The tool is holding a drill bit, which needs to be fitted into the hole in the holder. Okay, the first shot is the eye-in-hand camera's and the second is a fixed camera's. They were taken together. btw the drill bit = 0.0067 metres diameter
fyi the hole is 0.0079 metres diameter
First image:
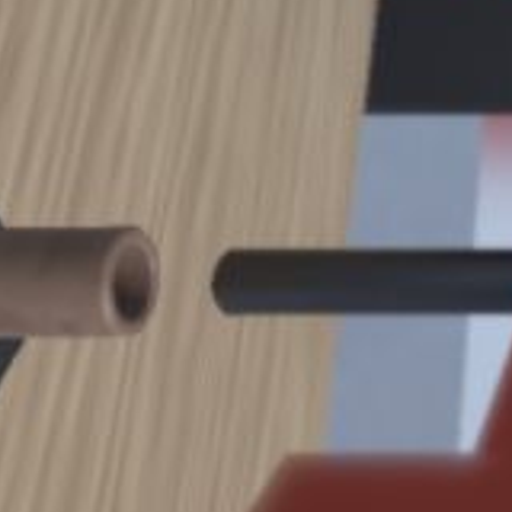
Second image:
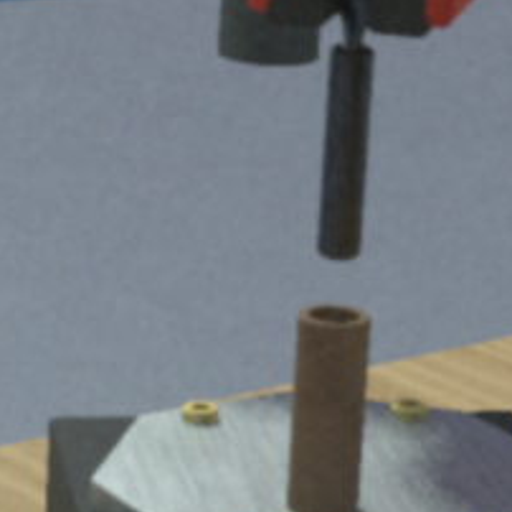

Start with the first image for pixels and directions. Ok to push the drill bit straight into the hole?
Yes. It's lined up and straight, so guide it straight in.
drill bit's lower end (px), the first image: (223, 282)
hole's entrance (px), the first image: (134, 281)
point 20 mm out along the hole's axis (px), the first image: (333, 281)
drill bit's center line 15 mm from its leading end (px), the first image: (372, 281)
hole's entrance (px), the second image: (334, 314)
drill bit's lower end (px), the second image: (338, 256)
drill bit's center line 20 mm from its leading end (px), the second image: (347, 124)
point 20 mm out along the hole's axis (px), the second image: (342, 184)
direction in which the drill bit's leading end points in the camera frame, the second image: [-0.06, 0.98, 0.20]
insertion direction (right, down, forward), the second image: [-0.06, 0.98, 0.20]
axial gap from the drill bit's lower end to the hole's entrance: 9.0 mm
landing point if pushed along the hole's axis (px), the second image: (334, 314)
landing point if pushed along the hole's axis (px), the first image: (134, 282)
